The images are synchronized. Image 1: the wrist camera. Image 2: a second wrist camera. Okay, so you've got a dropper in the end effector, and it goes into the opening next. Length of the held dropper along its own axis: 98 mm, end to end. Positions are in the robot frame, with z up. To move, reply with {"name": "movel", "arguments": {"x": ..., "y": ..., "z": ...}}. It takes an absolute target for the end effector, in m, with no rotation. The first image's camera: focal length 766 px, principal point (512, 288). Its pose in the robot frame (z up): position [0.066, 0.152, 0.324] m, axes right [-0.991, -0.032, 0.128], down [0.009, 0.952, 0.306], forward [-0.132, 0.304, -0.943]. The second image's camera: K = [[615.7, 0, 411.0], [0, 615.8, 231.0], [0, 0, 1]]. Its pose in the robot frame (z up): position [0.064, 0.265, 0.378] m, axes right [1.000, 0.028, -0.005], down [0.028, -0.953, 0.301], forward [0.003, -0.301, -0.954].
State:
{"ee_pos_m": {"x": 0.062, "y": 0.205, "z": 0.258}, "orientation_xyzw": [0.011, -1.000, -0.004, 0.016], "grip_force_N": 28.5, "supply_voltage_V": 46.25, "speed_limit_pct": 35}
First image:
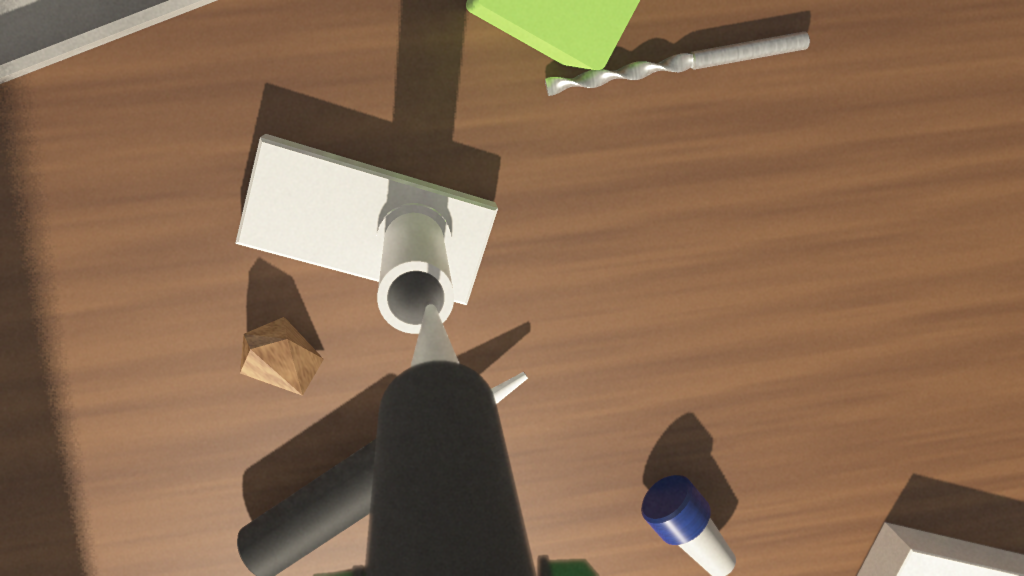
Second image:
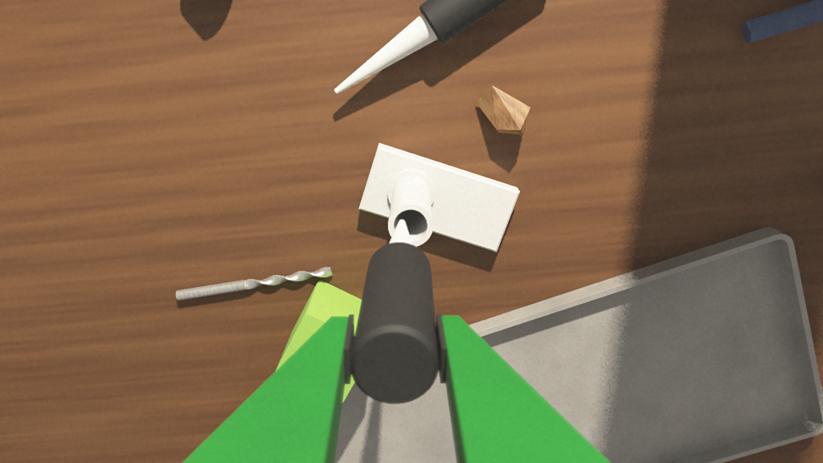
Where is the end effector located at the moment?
{"x": 0.062, "y": 0.205, "z": 0.258}

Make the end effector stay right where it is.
{"name": "movel", "arguments": {"x": 0.062, "y": 0.205, "z": 0.258}}

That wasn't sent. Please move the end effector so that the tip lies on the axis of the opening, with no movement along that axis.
{"name": "movel", "arguments": {"x": 0.065, "y": 0.203, "z": 0.258}}
